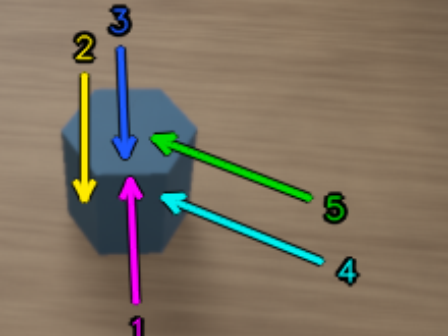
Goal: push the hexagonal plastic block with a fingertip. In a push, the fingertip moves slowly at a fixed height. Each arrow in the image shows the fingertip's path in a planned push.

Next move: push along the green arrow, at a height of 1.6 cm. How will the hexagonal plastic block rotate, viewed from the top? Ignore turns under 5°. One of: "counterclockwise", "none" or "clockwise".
counterclockwise
